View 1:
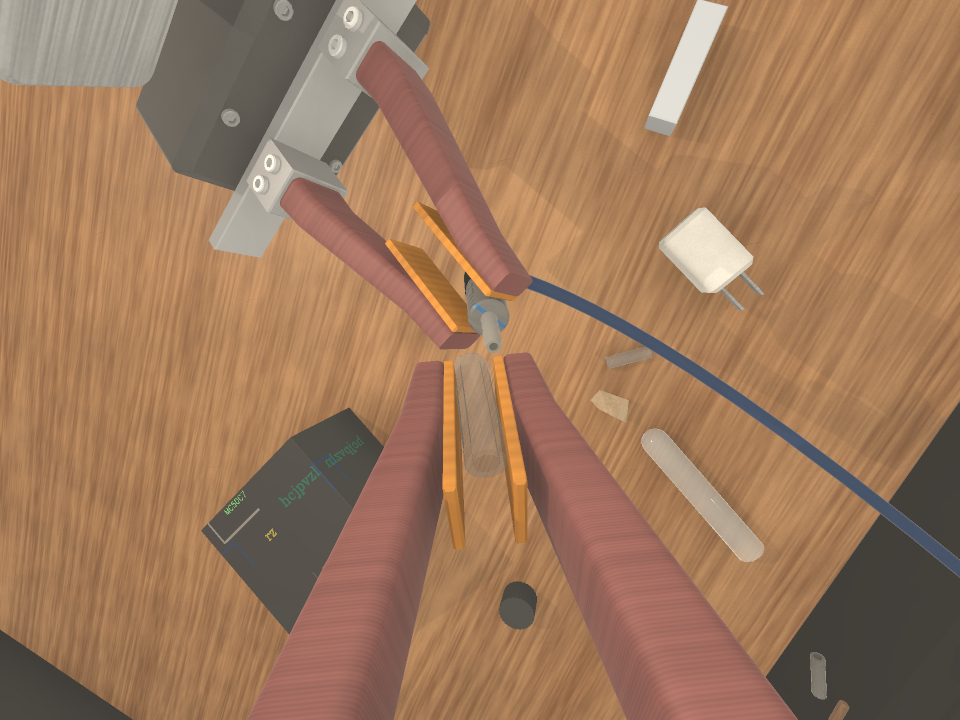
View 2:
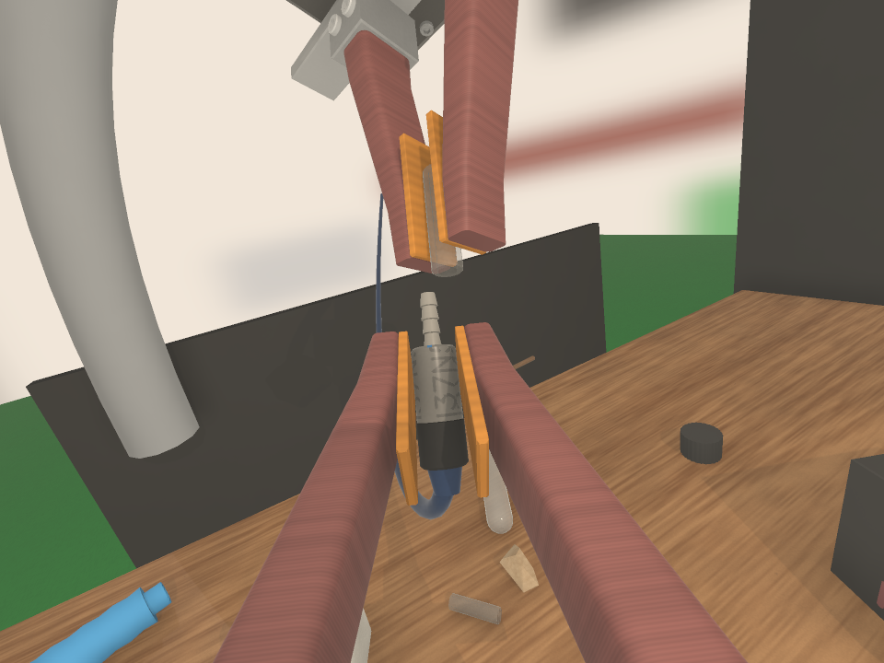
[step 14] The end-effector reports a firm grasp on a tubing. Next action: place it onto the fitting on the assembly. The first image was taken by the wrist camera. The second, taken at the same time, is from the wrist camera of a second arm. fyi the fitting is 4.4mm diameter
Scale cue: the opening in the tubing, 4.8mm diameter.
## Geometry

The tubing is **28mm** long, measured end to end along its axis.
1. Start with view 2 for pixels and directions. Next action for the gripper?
Tilt the tubing's tail end 4.8° toward the camera, pivoting on its leading end. Shift the tubing 5.5 mm left and 2.8 mm away from the camera. Then slide it straight on.
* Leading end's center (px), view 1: (470, 365)
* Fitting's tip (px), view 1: (493, 346)
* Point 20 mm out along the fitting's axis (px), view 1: (502, 400)
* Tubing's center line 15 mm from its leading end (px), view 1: (478, 411)
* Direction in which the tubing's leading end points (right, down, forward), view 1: [-0.12, -0.61, 0.79]
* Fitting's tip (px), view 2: (427, 293)
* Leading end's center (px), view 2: (447, 271)
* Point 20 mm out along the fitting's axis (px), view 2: (420, 219)
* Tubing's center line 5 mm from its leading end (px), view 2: (445, 252)
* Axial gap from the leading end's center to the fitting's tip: 4.4 mm
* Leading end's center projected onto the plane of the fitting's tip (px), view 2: (449, 288)
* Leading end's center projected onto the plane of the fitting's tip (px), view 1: (469, 355)
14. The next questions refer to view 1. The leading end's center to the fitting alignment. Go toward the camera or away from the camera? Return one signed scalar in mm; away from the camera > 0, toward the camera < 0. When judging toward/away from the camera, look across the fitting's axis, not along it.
-1.6
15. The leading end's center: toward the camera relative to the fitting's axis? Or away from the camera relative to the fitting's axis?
Away
